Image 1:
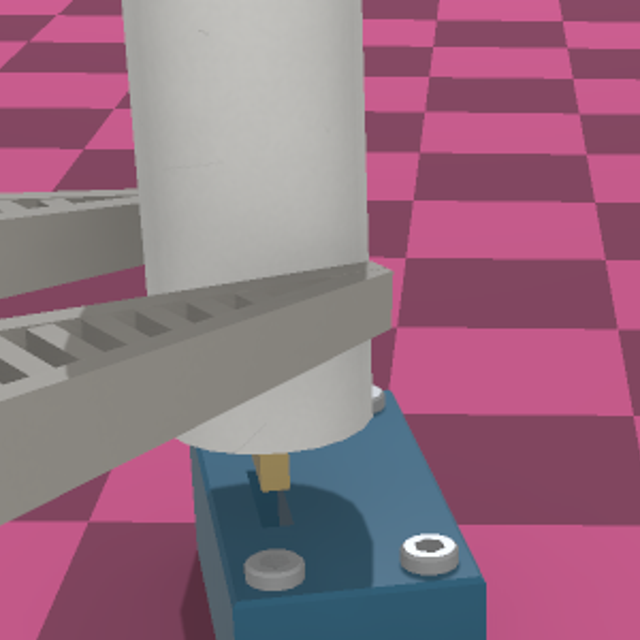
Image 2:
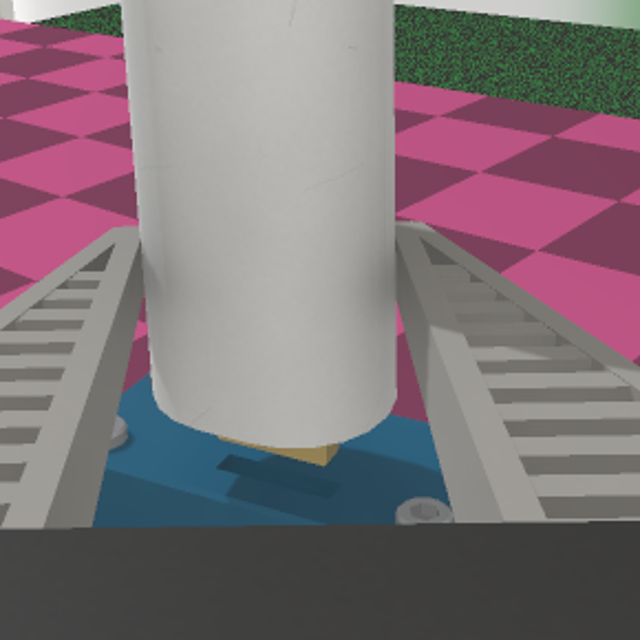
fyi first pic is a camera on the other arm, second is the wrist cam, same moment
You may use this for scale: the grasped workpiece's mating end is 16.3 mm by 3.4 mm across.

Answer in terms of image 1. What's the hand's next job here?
It's lined up and straight, so push it straight in.

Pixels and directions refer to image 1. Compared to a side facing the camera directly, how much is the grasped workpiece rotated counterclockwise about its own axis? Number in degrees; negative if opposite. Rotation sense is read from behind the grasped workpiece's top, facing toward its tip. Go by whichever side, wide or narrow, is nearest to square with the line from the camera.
6

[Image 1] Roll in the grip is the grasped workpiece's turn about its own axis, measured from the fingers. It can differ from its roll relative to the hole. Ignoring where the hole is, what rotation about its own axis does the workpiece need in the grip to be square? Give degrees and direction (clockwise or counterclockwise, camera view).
29° counterclockwise

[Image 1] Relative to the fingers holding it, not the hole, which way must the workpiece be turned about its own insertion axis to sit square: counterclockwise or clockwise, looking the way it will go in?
Counterclockwise
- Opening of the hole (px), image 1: [269, 497]
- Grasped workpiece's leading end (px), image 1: [267, 464]
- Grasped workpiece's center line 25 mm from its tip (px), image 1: [256, 268]
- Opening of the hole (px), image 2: [277, 475]
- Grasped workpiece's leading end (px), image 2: [276, 446]
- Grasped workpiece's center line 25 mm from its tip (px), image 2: [268, 269]
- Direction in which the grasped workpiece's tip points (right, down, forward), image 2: [0.05, 0.94, 0.32]
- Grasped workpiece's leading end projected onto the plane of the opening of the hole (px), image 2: [277, 475]
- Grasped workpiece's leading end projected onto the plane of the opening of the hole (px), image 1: [269, 496]
